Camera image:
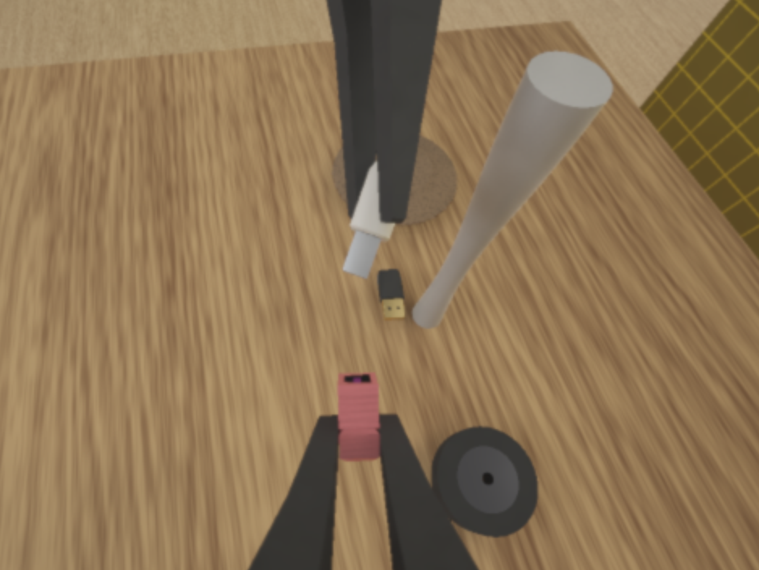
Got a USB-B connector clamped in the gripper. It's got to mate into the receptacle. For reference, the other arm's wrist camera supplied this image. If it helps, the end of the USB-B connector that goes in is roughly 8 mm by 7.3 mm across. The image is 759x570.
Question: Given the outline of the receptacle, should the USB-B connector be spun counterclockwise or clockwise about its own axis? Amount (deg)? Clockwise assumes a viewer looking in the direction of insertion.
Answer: Can't tell exactly from this view: probably between 21.0° clockwise and 7.0° counterclockwise. I'd look again from closer, or from another side.
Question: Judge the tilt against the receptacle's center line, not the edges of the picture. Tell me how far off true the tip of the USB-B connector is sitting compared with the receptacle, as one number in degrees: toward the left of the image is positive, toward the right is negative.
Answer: 21.4°
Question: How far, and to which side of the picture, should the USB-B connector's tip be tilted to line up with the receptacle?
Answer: 21.4° to the right
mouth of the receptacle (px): [357, 378]
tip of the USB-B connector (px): [354, 274]
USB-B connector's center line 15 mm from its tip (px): [372, 224]
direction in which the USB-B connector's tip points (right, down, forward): [-0.34, 0.93, 0.13]
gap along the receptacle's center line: 31 mm
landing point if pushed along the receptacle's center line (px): [357, 378]
